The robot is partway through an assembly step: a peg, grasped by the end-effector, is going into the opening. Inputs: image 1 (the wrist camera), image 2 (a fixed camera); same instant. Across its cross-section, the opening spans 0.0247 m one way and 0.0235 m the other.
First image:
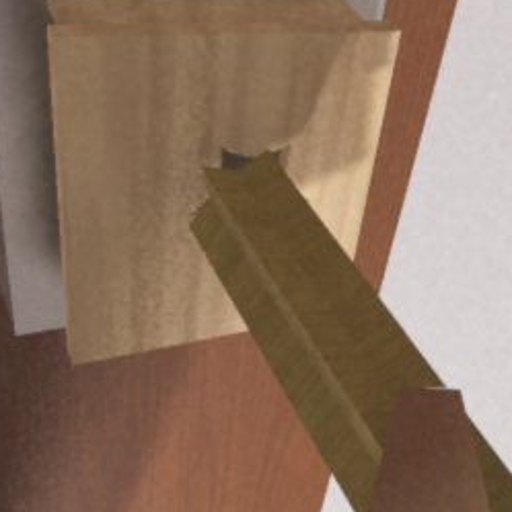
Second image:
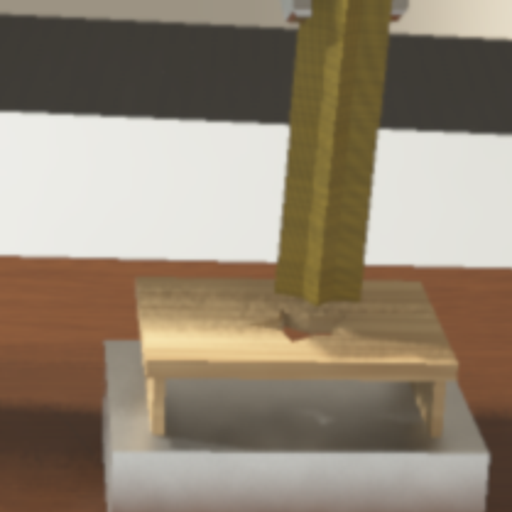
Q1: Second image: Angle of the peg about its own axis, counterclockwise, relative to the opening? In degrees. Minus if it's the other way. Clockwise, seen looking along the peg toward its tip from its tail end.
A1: 10

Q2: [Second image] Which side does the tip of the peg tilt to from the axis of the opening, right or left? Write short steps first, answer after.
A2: Tip at x=317, y=293
50 mm back along its center line: x=336, y=104
If it were straight, that would be at x=327, y=104
The difference has a component of 9.4 px right
At about 3.98 px/mm, that's 9.4 / 3.98 = 2.4 mm
Its tail end leans asin(2.4 / 50) = 3° that way, so its tip points left
So: left

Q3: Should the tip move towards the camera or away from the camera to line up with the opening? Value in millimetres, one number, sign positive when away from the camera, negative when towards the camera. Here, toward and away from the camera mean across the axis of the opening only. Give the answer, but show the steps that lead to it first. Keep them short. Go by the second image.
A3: The second image: tip at x=317, y=293, opening at x=304, y=325
The first image: tip at x=240, y=197, opening at x=254, y=190
Let g be the gap along the axis, d the offset away from the second image's camera, and s the offset to the right in the second image
s ≈ 3.0 mm
In the second image it looks 8.3 mm out along the axis: 0.95 g + 0.32 d = 8.3
In the first image it looks -3.2 mm across the axis (right is positive): -0.79 d + 0.62 s = -3.2
Solving: g = 6.6 mm, d = 6.4 mm
So: -6.4
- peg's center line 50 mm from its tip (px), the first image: x=345, y=355
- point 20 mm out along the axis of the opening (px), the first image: x=291, y=247
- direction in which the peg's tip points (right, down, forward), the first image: [-0.50, -0.61, 0.61]
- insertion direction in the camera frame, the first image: [-0.50, -0.65, 0.58]
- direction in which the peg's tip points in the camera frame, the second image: [-0.11, 0.93, 0.35]
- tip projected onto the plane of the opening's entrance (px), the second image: x=316, y=317
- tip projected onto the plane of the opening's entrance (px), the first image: x=228, y=178
